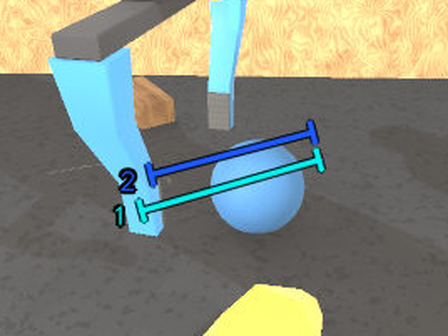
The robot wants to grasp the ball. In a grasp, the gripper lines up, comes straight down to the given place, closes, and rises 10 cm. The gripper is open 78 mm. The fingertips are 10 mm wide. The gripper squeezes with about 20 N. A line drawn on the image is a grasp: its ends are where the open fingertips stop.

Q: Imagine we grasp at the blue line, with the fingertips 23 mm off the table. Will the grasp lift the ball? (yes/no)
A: no
